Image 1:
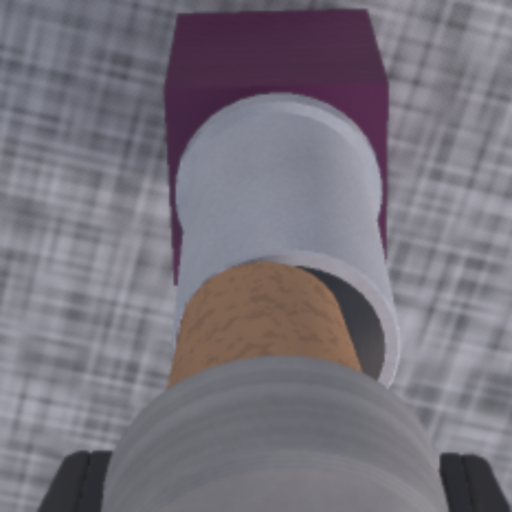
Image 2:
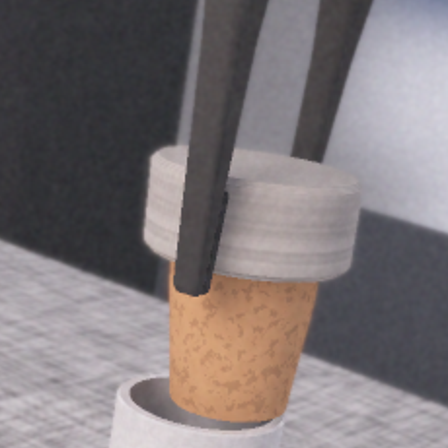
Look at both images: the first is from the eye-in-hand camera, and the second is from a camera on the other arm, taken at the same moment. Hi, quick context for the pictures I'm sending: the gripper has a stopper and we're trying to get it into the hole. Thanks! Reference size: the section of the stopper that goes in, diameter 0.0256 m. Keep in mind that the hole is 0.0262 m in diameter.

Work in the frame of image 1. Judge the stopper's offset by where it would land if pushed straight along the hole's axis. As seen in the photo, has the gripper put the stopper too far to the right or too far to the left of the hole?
It has put it too far to the left.
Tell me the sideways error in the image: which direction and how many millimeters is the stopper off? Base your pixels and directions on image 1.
Left, 3.2 mm
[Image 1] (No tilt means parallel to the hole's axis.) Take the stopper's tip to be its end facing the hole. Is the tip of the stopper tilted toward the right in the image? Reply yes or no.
no
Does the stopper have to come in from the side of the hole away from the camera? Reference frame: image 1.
No
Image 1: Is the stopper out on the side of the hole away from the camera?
No
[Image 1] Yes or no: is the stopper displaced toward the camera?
Yes
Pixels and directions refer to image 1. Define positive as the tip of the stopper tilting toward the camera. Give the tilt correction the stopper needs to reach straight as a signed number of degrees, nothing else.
-2.0
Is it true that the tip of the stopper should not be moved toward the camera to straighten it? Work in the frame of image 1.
Yes
